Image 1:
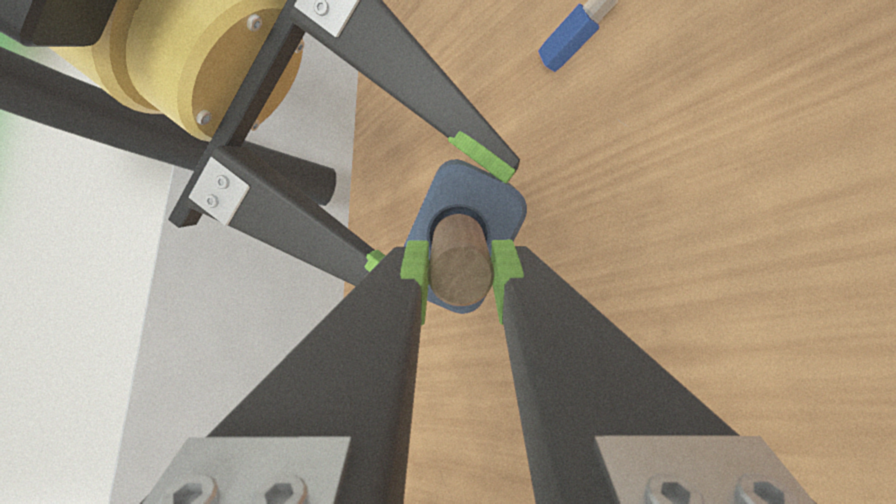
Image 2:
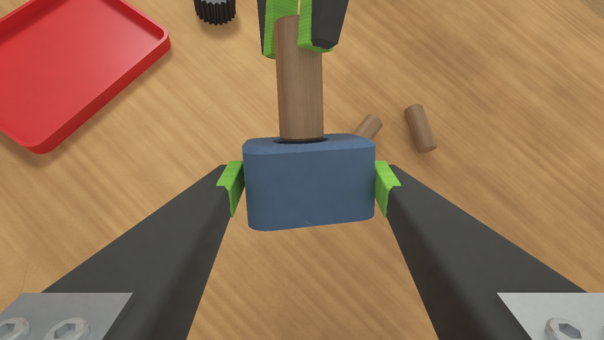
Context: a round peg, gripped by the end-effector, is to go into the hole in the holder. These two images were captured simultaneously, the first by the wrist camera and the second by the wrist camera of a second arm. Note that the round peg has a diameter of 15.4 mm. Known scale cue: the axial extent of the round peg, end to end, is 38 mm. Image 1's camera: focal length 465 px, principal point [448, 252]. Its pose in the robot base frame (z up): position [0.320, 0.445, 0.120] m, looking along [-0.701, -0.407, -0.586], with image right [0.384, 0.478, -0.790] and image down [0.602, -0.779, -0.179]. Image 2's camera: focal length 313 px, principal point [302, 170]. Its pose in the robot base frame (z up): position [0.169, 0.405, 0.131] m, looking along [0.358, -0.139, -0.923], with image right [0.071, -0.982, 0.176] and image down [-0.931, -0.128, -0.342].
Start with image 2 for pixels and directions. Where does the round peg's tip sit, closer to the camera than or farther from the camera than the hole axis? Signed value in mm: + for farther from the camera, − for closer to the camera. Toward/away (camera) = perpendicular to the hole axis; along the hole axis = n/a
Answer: 0.4
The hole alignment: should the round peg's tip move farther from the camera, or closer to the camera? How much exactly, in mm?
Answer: 0.4 mm closer
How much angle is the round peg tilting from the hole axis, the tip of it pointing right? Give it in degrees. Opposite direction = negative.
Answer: 0
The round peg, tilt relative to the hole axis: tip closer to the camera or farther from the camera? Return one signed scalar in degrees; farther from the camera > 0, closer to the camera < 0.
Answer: 0
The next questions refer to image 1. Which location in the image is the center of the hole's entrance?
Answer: [458, 235]
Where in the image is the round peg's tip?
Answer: [458, 238]
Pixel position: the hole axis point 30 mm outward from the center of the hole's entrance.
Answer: [460, 262]
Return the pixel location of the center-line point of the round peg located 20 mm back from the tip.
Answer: [459, 255]
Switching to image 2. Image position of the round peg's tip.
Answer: [301, 138]
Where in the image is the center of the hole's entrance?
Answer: [300, 140]
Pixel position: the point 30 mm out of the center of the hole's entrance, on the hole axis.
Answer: [296, 48]
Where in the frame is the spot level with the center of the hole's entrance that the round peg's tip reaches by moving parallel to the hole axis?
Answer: [301, 139]
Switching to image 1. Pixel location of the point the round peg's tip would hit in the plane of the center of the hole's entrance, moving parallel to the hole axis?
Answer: [458, 238]
